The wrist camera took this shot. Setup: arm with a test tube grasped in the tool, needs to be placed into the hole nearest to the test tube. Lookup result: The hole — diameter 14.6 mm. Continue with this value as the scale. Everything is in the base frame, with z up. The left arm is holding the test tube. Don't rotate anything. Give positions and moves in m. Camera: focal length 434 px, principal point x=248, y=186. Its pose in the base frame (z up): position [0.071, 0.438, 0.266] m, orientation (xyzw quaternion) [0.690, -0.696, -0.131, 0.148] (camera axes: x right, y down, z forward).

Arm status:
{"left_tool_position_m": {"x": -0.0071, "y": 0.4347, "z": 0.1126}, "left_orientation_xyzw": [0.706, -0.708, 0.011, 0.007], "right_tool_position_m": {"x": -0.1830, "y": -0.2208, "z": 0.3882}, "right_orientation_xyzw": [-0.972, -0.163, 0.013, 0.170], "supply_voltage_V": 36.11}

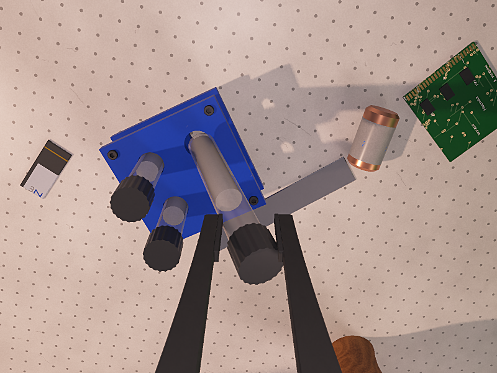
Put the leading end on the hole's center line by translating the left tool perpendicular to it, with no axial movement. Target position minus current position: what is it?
{"x": -0.0027, "y": 0.0027, "z": 0.0000}
